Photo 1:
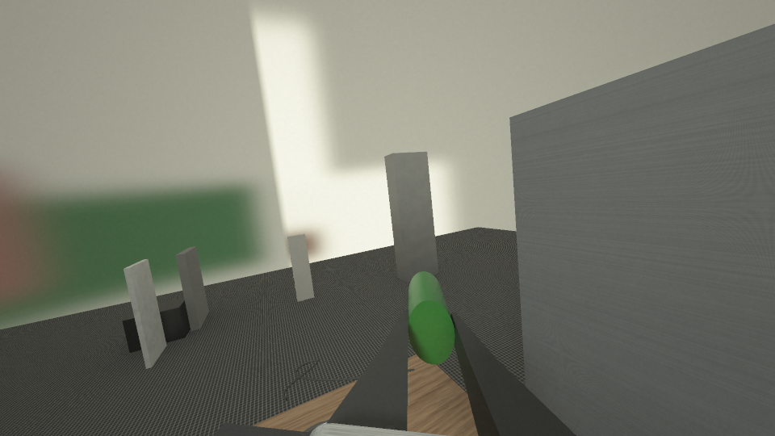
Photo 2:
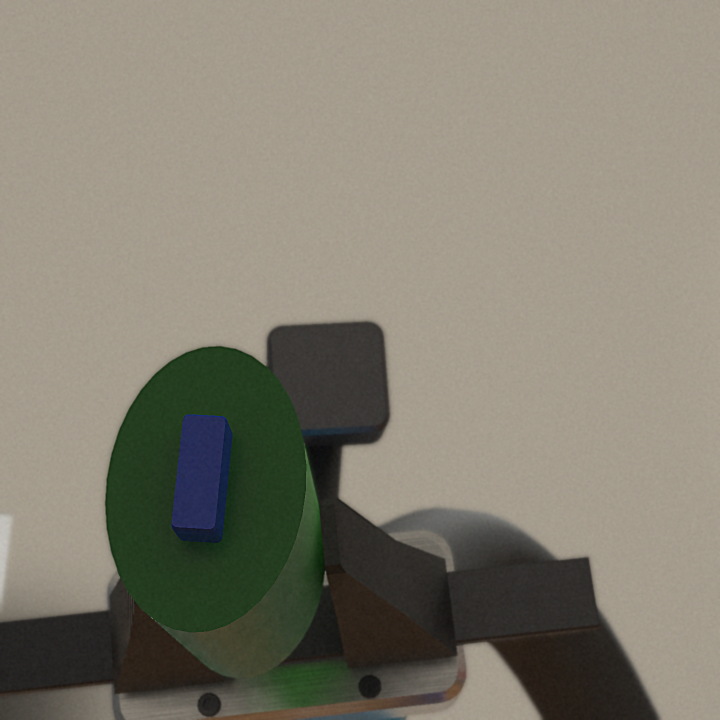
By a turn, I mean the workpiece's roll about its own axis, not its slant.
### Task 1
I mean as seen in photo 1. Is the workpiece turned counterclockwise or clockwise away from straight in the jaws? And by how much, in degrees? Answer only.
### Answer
10° counterclockwise

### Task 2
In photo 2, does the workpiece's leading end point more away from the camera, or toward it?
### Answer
Toward

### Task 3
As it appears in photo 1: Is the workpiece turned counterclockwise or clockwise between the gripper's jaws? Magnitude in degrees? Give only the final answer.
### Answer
10° counterclockwise
